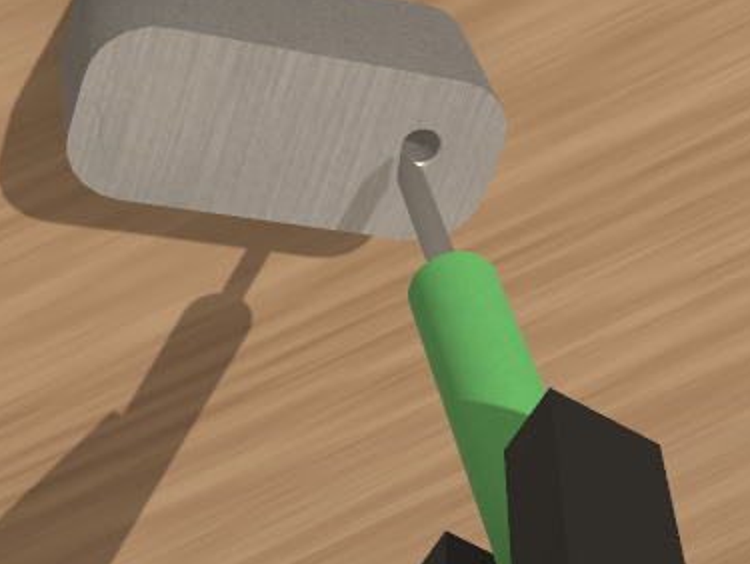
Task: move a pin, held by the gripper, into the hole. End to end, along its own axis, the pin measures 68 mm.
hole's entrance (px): (421, 147)
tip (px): (402, 154)
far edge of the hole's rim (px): (427, 162)
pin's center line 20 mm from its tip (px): (444, 266)
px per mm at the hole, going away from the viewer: 7.7
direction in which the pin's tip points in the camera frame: [-0.26, -0.47, 0.84]
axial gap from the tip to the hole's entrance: 2 mm
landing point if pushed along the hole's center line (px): (398, 146)
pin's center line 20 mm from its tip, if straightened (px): (446, 266)
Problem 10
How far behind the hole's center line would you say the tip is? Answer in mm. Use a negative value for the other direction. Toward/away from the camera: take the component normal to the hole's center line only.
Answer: -1
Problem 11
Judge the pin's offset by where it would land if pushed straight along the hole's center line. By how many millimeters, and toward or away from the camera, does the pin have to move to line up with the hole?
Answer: 1 mm away from the camera.
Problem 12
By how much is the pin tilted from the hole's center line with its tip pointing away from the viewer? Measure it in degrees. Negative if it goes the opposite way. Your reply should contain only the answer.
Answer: 1
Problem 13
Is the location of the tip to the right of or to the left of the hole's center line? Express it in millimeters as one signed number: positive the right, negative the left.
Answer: -2
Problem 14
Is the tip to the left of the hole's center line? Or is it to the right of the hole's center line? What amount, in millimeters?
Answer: 2 mm left
